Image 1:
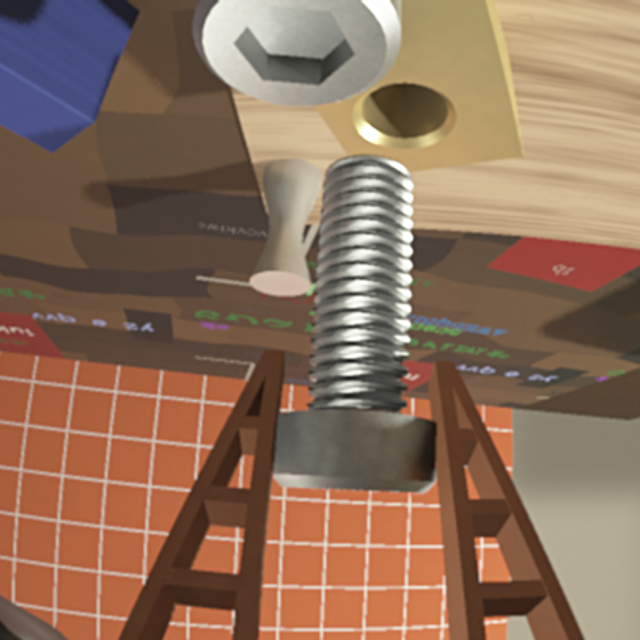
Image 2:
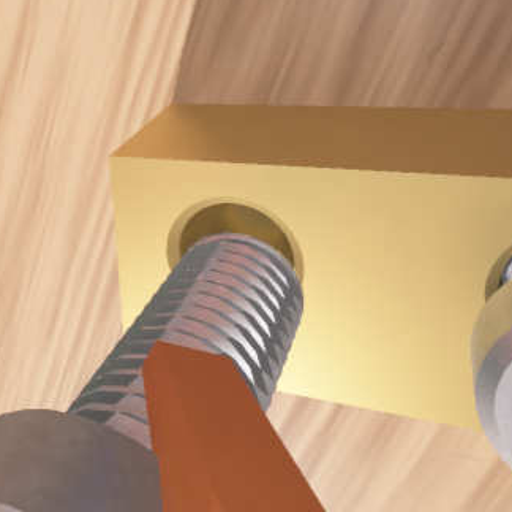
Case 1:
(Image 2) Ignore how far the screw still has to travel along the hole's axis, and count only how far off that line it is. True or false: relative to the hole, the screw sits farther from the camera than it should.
False
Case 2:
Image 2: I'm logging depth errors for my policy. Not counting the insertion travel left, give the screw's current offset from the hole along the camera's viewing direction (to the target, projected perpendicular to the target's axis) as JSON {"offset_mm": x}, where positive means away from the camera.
{"offset_mm": -8.3}
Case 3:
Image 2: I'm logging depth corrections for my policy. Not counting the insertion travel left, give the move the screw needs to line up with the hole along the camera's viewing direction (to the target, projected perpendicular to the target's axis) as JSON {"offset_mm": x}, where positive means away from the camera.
{"offset_mm": 8.3}
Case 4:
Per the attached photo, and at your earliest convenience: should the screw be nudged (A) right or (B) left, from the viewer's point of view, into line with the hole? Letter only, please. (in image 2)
B
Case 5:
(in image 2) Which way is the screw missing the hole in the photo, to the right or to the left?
It's missing it to the right.
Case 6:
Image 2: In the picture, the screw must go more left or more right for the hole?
More left
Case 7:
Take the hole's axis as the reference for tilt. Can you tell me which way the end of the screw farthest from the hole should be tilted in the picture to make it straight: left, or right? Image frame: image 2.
Right
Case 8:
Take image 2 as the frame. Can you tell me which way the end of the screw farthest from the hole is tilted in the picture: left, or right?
Left
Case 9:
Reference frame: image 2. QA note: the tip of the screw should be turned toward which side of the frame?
Left
